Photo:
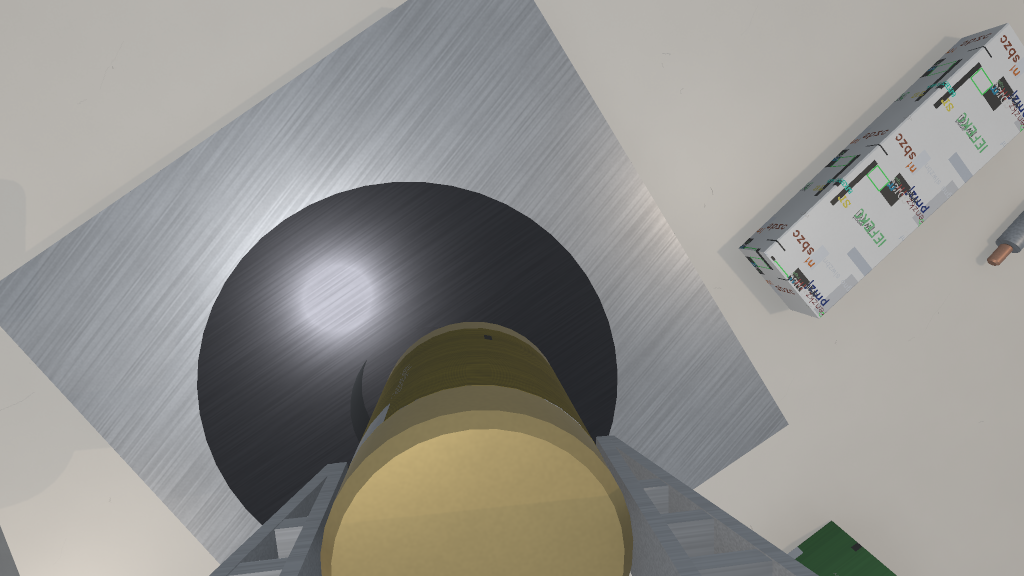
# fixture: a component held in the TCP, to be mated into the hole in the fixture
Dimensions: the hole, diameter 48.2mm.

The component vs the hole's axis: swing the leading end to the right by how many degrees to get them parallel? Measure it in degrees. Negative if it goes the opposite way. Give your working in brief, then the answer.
Leading end at (472, 405)
50 mm back along its center line: (478, 509)
If it were straight, that would be at (480, 512)
The difference has a component of 2.3 px to the left
At about 5.69 px/mm, that's 2.3 / 5.69 = 0.4 mm
Its tail end leans asin(0.4 / 50) = 0° that way
Answer: 0
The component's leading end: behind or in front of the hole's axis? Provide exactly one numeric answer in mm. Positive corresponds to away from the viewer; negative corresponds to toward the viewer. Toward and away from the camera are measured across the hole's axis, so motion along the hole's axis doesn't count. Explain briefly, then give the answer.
Leading end at (472, 405), hole at (435, 407)
Gap along the axis ≈ 11.7 mm
Pushed straight in, it lands at (471, 390)
Its miss has a component of 17.2 px toward the viewer
Scale that way ≈ 3.29 px/mm
Offset = 17.2 / 3.29 = 5.2 mm
Answer: -5.2
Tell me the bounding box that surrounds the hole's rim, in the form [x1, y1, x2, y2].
[350, 327, 517, 484]
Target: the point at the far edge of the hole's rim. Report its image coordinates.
(433, 484)
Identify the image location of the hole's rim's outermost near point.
(436, 326)
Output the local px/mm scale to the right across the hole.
3.5
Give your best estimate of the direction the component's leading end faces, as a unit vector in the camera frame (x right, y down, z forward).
[-0.09, -0.15, 0.98]
